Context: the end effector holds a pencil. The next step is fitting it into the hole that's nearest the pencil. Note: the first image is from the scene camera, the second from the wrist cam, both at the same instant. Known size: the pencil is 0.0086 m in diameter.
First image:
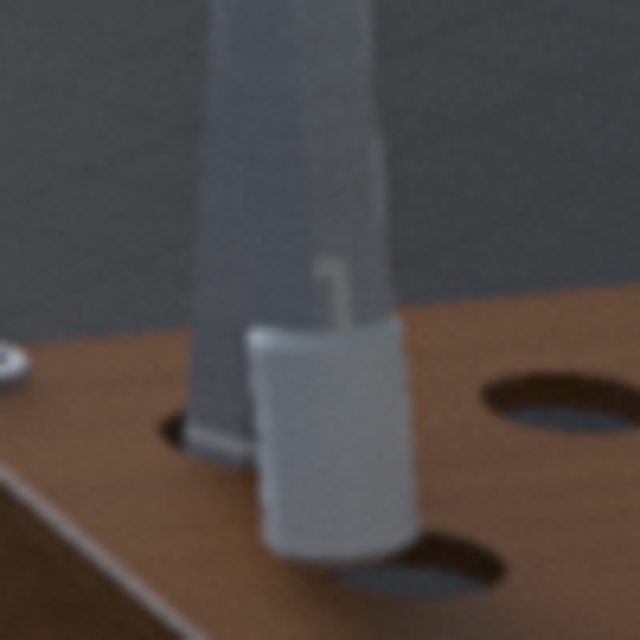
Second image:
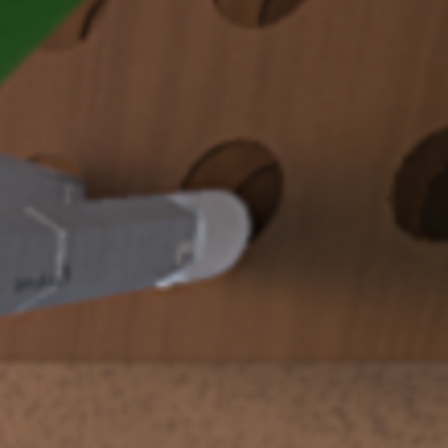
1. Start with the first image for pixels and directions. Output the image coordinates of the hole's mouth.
[411, 562]
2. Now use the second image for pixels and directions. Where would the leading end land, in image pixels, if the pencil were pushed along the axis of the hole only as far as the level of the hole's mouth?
[212, 234]
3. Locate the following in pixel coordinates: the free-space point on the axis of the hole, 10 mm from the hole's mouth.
[208, 188]
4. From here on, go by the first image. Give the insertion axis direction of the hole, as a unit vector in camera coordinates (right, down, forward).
[0.01, 0.95, 0.32]
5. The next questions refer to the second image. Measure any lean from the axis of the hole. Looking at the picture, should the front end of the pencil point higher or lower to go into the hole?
lower
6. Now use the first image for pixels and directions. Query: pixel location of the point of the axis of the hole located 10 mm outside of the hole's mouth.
[422, 400]
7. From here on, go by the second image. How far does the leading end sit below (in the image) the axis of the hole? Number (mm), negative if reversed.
4
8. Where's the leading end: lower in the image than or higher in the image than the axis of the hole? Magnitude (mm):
4 mm lower
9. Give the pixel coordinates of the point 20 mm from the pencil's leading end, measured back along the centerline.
[136, 244]
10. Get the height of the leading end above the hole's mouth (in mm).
1
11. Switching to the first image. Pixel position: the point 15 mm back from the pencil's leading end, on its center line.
[323, 302]
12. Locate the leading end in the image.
[344, 551]
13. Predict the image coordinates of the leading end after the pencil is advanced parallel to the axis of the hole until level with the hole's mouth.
[343, 562]
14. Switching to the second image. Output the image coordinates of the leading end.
[211, 234]
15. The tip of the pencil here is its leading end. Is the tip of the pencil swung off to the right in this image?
Yes.
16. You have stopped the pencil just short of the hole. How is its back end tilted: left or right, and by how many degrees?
Left, 7°
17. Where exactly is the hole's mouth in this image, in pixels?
[229, 196]
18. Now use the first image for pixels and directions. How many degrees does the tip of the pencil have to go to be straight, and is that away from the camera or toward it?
4°, away from the camera
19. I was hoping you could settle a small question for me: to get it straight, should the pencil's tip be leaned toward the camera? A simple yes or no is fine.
No
